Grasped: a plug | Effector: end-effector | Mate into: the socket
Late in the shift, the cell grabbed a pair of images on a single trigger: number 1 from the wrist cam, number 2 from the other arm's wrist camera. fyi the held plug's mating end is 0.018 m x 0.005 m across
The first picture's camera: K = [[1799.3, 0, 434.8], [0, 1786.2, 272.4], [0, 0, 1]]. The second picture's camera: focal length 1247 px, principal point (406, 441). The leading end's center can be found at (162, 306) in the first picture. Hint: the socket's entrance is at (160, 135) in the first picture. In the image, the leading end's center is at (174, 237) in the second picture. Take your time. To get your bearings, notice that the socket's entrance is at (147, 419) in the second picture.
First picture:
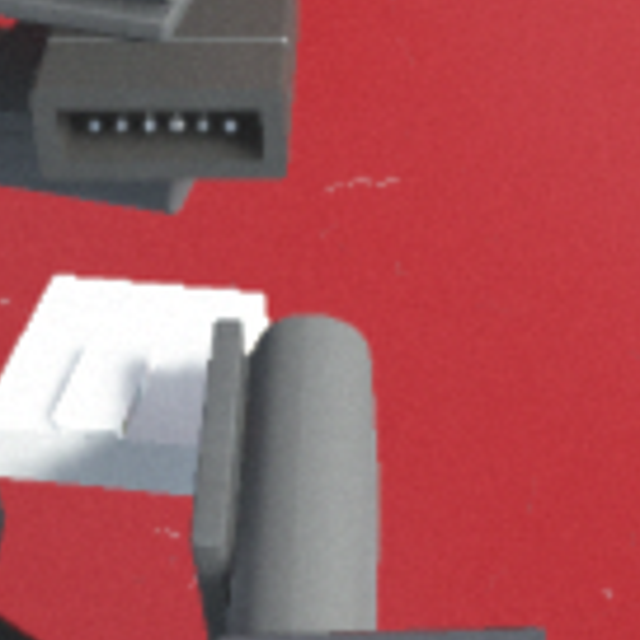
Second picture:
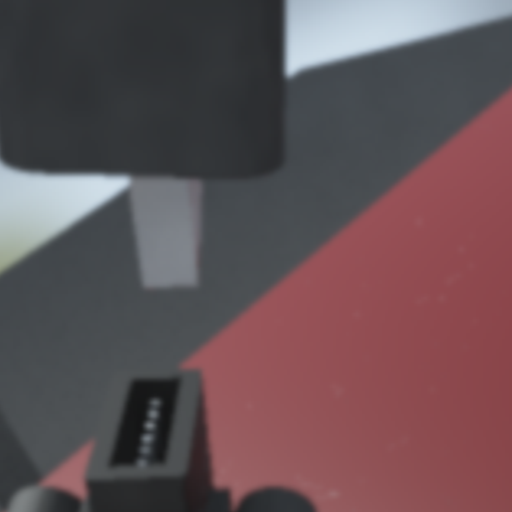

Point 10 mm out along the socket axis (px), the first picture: (149, 198)
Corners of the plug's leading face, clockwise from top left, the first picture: (56, 275), (262, 292), (267, 338), (65, 319)
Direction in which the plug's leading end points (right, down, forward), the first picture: [0.16, -0.62, 0.77]
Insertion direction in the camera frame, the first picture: [-0.02, -0.61, 0.79]
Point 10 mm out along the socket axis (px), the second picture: (135, 332)
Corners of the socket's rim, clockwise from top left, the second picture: (130, 379), (182, 377), (165, 464), (107, 467)
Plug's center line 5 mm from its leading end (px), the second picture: (169, 191)
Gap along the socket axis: 1.93 cm
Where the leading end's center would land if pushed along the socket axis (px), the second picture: (194, 409)
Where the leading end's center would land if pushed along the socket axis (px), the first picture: (182, 177)
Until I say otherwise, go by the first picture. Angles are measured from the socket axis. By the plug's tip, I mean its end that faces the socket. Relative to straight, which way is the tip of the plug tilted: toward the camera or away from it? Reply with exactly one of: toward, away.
toward
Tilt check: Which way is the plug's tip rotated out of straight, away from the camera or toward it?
The tip is rotated 3° toward the camera.
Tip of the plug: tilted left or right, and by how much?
Right by 10°
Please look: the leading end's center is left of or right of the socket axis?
Right
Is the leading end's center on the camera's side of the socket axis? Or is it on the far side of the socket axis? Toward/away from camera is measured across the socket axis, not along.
Far side
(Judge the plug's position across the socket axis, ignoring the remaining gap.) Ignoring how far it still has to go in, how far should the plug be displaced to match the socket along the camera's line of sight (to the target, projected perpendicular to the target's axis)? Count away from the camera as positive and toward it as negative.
-4.3 mm
